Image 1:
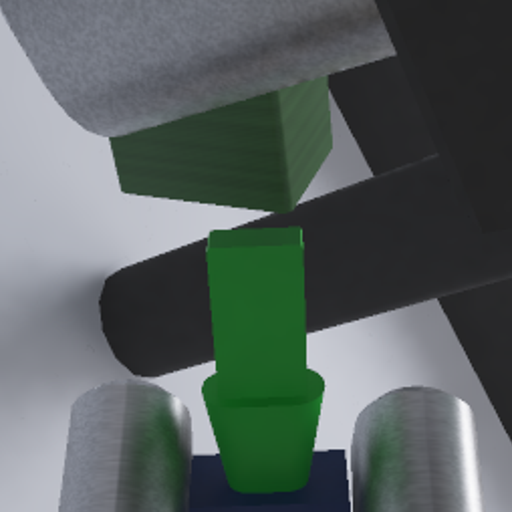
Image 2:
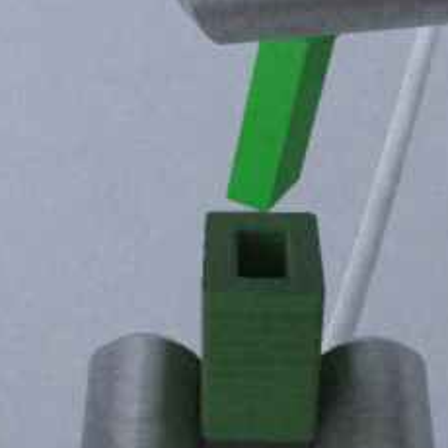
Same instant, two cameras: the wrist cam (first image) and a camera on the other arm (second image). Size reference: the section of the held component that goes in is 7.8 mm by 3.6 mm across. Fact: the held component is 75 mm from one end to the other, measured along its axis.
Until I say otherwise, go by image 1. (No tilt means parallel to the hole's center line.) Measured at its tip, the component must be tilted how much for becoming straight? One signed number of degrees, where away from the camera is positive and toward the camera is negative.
-9°

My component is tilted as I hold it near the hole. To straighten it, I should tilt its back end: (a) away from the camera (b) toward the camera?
a

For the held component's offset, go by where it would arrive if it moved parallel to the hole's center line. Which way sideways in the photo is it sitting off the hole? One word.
right

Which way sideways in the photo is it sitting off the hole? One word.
right

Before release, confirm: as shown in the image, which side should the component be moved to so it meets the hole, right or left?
Left

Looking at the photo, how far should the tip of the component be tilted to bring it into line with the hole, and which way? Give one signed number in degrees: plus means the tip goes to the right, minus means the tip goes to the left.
-5°
